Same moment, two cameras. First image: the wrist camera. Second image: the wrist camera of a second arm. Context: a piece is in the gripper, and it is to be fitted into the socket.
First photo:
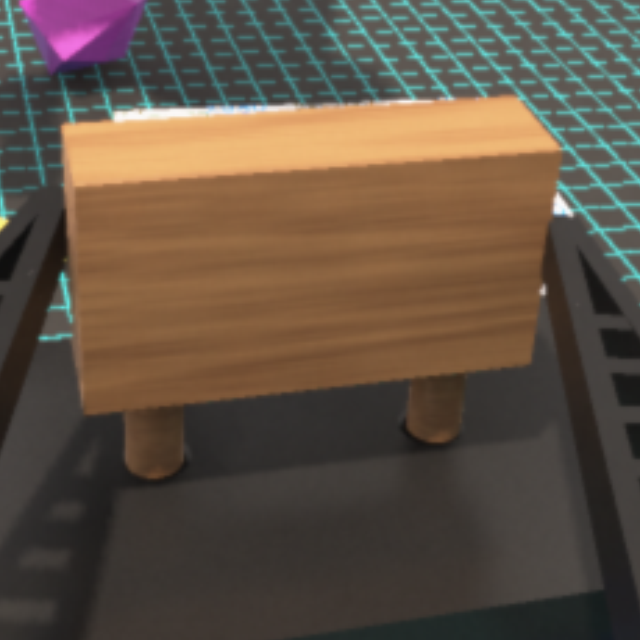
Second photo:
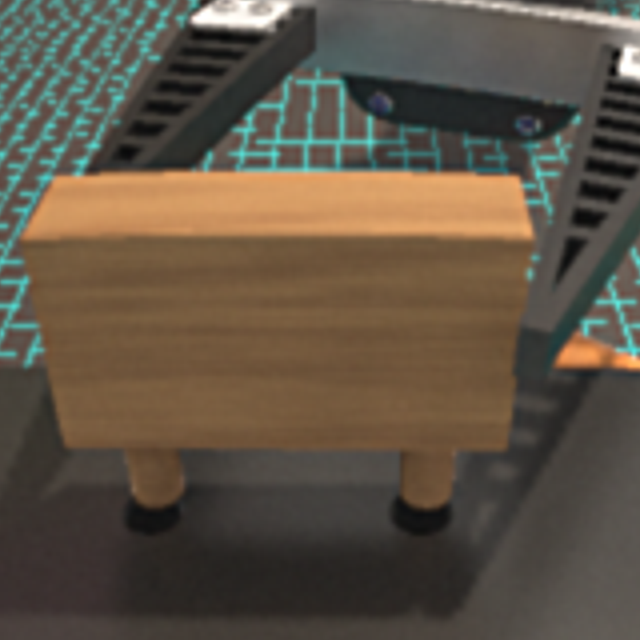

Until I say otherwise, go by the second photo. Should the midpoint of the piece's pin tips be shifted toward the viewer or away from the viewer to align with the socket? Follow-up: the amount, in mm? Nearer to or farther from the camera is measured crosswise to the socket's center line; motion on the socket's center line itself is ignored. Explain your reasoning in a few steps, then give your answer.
The second photo: leading end at x=291, y=490, socket at x=285, y=512
The first photo: leading end at x=297, y=445, socket at x=297, y=439
Let g be the gap along the axis, d the offset away from the second photo's camera, and s the offset to the right in the second photo
s ≈ 1.1 mm
In the second photo it looks 3.1 mm out along the axis: 0.7 g + 0.71 d = 3.1
In the first photo it looks -0.7 mm out along the axis: 0.78 g - 0.58 d - 0.23 s = -0.7
Solving: g = 1.5 mm, d = 2.8 mm
So: toward, 2.8 mm
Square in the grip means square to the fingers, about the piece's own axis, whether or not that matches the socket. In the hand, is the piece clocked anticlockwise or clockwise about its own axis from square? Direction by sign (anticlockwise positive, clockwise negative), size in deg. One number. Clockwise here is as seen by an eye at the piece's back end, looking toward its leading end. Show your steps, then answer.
Across its leading end, its midline runs from x=134, y=490 to x=450, y=491
Square in the fingers, that would run from x=147, y=460 to x=447, y=522
So it's rolled about 16° anticlockwise
So: +16
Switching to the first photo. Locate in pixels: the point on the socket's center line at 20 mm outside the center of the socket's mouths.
x=303, y=324
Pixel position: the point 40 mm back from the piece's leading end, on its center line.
x=310, y=197
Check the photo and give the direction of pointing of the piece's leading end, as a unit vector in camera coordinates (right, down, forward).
[-0.05, 0.87, 0.50]
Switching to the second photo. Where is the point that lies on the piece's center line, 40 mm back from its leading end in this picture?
x=279, y=261
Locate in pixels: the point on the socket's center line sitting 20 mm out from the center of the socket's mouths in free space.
x=277, y=409
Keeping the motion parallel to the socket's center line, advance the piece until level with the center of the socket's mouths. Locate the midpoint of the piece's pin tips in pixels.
x=291, y=498
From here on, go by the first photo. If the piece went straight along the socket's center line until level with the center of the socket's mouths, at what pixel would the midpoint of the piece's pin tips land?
x=296, y=453
